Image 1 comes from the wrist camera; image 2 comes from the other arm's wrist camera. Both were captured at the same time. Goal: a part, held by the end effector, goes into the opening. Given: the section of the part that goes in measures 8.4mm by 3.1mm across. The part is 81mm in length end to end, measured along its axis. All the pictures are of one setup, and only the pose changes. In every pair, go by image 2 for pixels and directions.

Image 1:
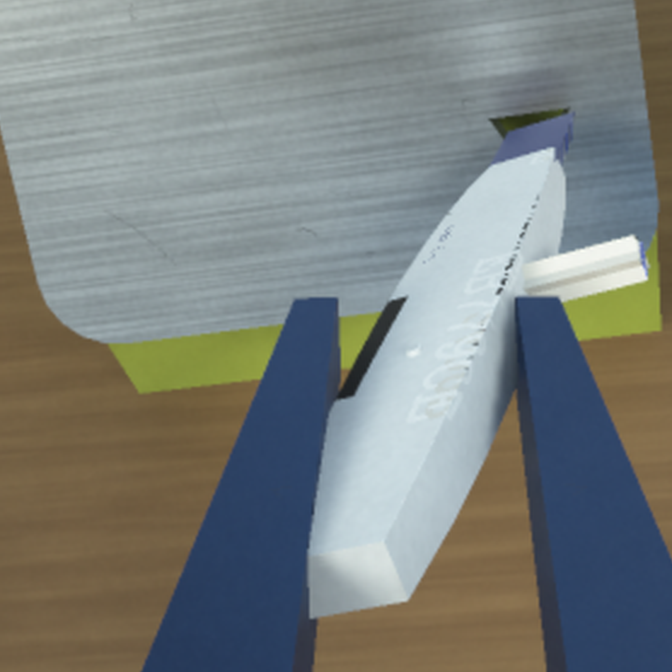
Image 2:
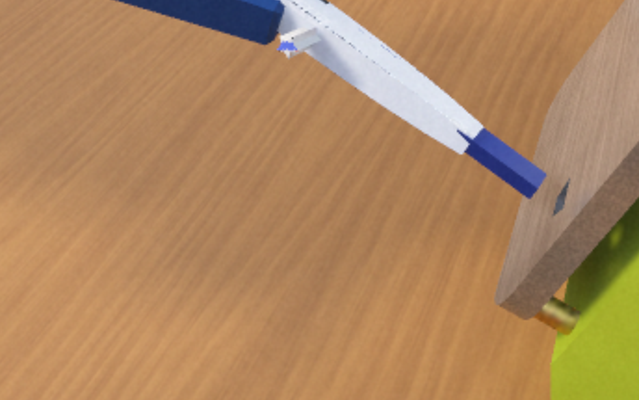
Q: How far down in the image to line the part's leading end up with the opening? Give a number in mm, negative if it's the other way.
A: -0.4
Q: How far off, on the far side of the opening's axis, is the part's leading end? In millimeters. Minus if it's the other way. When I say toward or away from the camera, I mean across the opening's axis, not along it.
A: -1.8
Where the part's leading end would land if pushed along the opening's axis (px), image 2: (561,202)
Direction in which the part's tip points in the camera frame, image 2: [0.81, 0.59, 0.03]

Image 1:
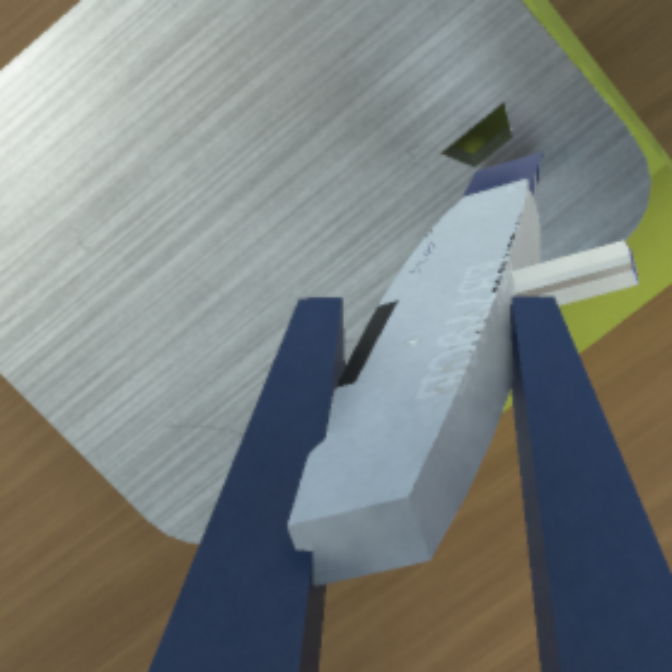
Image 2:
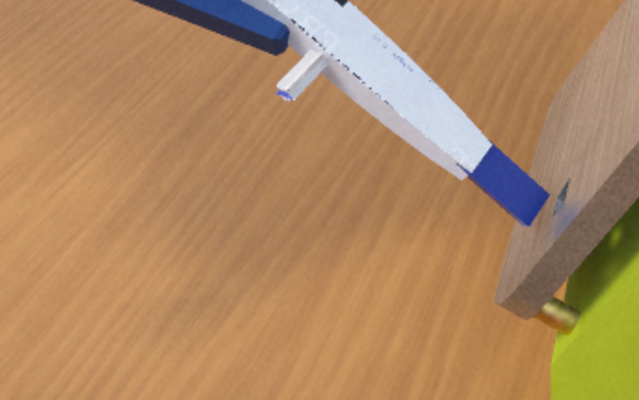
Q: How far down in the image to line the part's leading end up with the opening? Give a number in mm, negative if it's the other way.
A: -4.4
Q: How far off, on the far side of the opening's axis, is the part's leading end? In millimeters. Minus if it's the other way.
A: 2.3
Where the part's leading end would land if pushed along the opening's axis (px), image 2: (545,220)
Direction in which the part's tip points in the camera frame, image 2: [0.74, 0.65, 0.19]

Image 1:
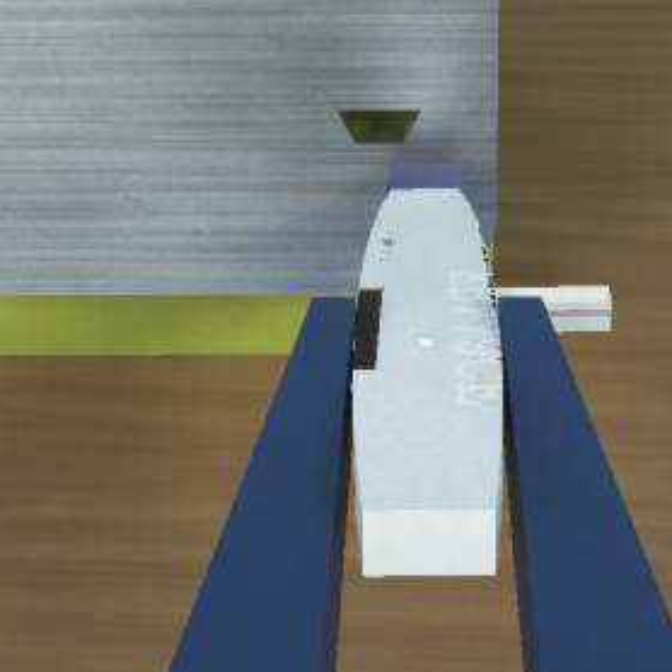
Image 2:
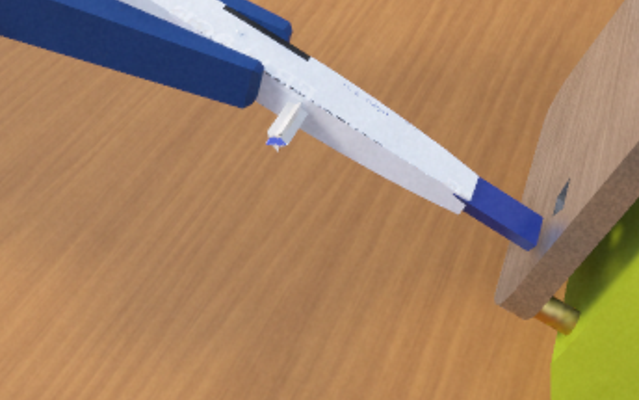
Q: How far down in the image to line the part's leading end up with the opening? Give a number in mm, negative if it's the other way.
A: -7.9
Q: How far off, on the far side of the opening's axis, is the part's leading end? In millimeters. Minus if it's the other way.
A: -1.2
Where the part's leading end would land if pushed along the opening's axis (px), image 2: (539,239)
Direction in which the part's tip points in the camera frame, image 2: [0.82, 0.53, 0.22]

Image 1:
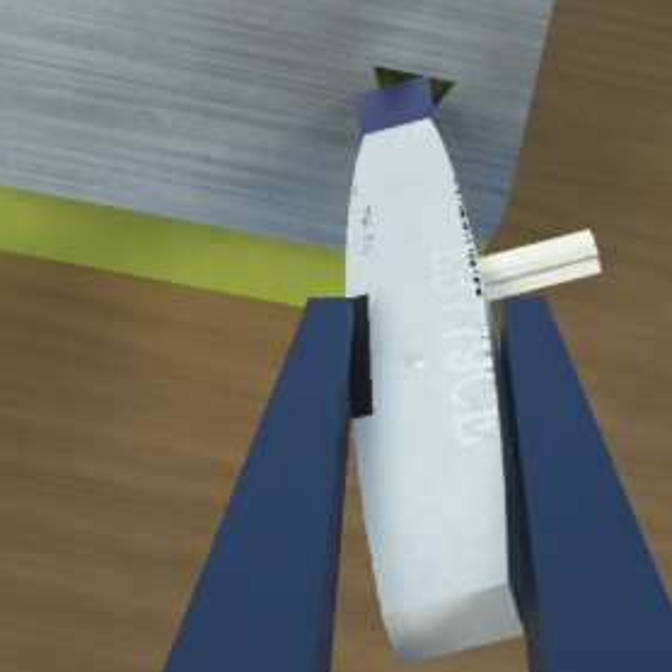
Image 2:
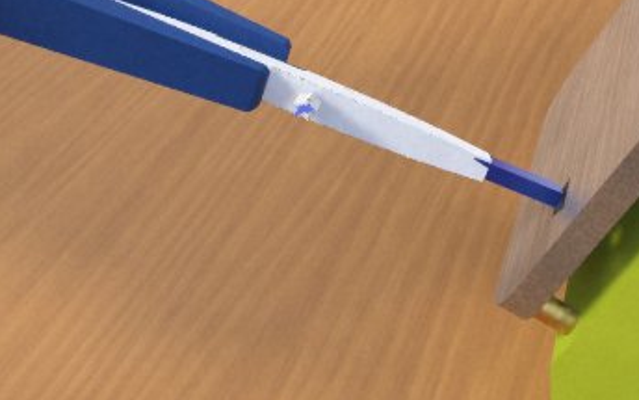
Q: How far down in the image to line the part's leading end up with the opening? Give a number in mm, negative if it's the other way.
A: 0.1
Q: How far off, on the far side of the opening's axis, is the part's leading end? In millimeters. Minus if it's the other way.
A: 1.8
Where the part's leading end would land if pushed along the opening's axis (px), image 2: (559,197)
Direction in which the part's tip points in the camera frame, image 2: [0.91, 0.37, 0.20]

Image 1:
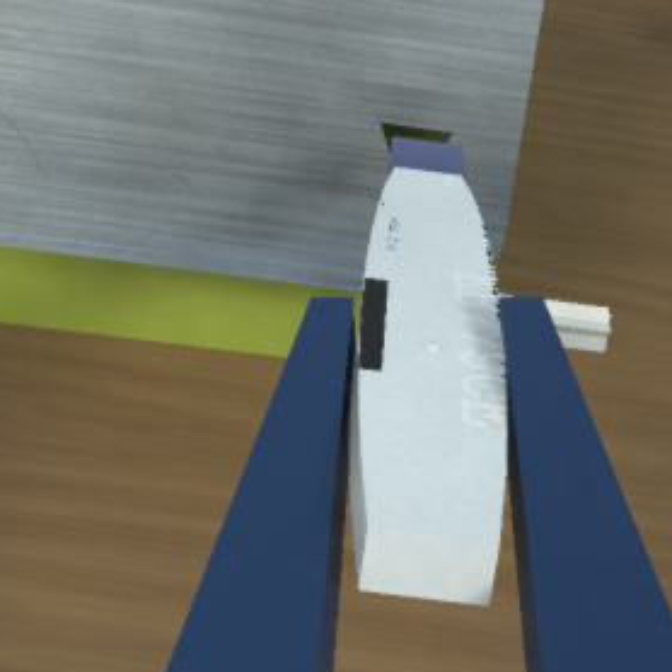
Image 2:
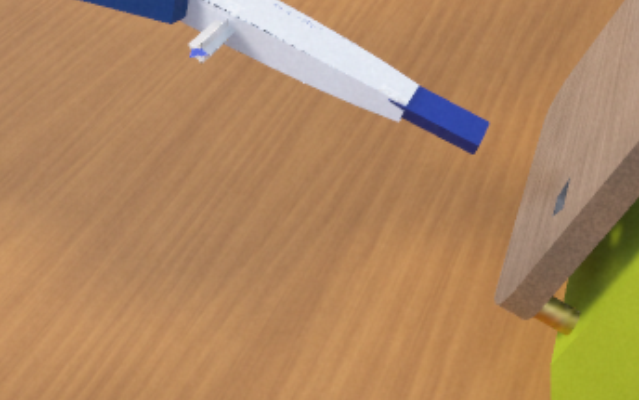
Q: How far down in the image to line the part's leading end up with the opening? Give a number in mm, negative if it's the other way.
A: 1.6
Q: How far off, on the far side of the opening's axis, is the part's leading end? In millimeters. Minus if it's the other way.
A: -1.0
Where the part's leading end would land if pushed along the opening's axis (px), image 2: (566,192)
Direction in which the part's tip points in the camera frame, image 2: [0.88, 0.46, 0.09]
